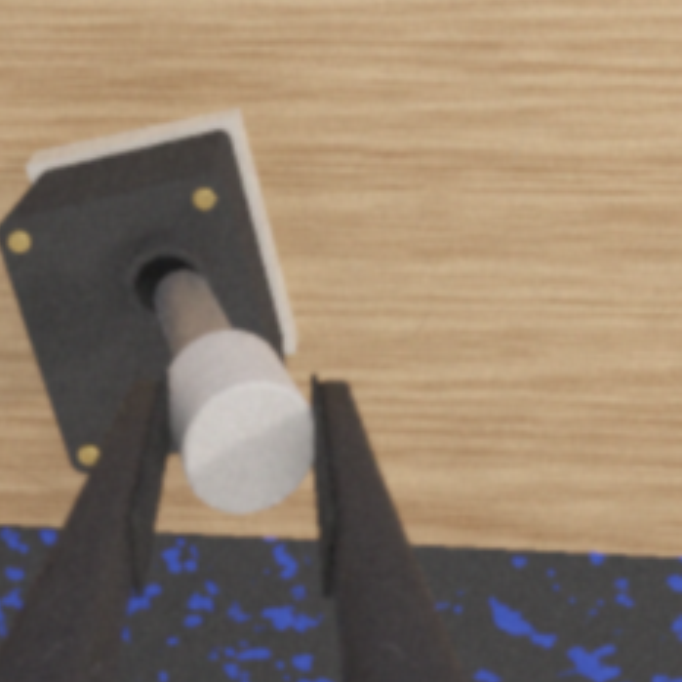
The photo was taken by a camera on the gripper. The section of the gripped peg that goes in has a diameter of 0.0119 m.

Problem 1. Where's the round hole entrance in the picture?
[166, 287]

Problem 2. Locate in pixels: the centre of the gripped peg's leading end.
[180, 295]

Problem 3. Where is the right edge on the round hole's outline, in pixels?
[197, 294]

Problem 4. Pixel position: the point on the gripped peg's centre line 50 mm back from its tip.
[232, 406]

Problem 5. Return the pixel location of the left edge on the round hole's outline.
[135, 280]

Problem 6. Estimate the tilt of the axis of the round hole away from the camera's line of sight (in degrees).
26 deg

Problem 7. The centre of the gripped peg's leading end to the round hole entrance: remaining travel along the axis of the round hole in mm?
4.0 mm

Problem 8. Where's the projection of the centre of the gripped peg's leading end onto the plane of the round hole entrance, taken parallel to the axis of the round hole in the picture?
[182, 287]

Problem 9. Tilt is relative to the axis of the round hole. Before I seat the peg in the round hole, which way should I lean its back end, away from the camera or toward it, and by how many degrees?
Away from the camera, by 8 degrees.

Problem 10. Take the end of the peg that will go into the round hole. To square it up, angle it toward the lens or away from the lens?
Toward the lens

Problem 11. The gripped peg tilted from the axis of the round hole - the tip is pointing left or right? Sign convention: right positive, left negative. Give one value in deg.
-13
